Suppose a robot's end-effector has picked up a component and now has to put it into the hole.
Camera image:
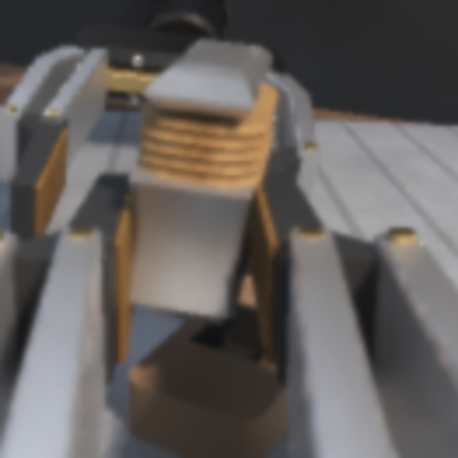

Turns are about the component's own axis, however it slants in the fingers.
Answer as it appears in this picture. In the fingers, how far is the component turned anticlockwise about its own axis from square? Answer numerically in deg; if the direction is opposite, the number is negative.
-9

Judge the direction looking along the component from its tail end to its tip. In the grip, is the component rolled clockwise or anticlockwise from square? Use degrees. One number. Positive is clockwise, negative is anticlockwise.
+9
